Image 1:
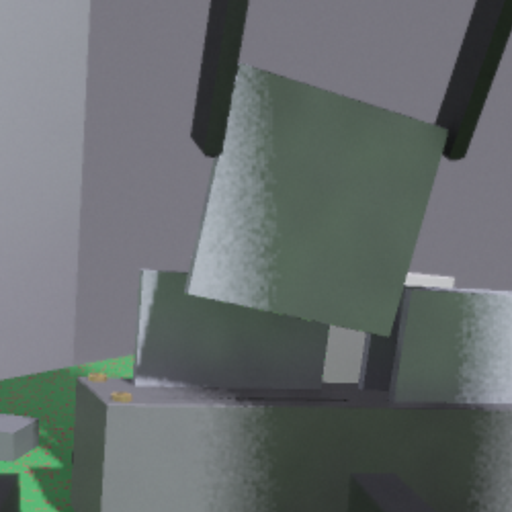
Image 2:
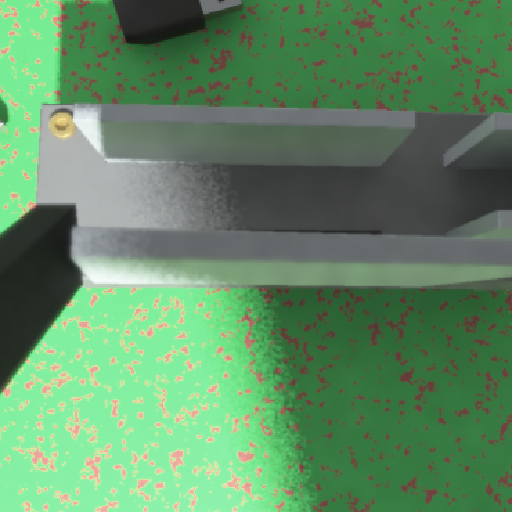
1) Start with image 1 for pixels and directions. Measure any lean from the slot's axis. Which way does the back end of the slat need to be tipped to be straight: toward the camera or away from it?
The back end needs to be tipped toward the camera.
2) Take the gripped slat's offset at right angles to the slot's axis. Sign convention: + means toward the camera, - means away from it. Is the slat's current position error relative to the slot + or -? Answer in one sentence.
The error is +.
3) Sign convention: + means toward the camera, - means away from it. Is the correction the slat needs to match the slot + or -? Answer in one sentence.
The correction is -.
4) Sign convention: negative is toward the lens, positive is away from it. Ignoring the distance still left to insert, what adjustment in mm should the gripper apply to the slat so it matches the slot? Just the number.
7.8
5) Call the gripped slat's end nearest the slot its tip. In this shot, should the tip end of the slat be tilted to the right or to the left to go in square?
It should be tilted to the right.
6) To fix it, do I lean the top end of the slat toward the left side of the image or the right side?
Left side
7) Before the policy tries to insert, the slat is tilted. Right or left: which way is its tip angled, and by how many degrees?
Left, 7.6 degrees
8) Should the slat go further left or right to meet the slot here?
left
